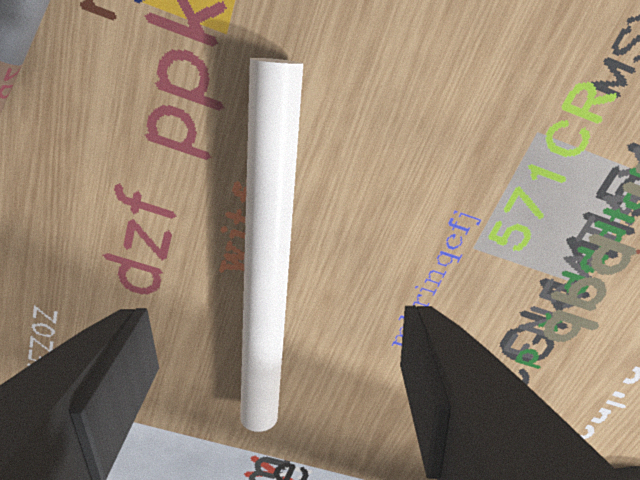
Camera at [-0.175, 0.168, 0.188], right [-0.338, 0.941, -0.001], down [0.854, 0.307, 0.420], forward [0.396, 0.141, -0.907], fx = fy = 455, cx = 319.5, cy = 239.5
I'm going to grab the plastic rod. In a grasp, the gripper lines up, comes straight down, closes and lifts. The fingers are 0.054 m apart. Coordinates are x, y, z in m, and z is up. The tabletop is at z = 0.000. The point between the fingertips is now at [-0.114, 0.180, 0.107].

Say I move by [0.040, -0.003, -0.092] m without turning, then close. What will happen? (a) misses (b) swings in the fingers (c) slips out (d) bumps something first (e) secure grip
c

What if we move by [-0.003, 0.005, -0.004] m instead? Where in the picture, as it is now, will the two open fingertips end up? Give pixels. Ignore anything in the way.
[186, 322] and [426, 320]

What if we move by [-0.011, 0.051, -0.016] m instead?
[381, 321] and [592, 319]
